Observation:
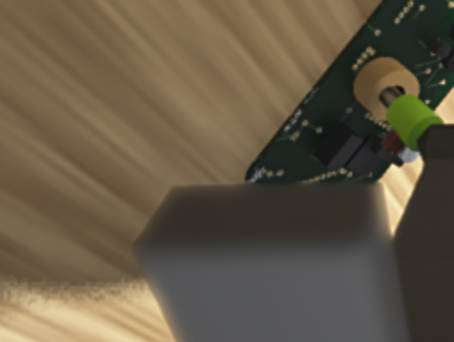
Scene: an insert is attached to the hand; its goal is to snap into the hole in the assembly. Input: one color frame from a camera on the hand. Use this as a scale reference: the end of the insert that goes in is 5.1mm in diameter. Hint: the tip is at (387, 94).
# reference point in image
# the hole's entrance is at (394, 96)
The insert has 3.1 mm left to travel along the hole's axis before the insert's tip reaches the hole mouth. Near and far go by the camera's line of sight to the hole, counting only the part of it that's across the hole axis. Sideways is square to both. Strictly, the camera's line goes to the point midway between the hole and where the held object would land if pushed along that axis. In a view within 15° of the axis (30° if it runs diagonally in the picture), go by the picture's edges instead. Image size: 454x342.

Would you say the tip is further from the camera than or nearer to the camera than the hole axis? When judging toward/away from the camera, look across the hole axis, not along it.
nearer

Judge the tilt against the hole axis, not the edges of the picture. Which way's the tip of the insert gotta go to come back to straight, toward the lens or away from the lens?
Away

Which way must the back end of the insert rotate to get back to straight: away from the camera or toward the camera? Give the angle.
Toward the camera, 5°

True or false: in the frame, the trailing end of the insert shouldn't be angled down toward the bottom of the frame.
True
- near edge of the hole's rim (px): (388, 90)
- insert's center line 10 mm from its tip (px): (410, 118)
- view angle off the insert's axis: 48 degrees
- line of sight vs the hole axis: 43 degrees
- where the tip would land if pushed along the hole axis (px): (381, 88)
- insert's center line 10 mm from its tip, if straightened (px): (410, 115)
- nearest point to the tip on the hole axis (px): (401, 102)
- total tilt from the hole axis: 6 degrees
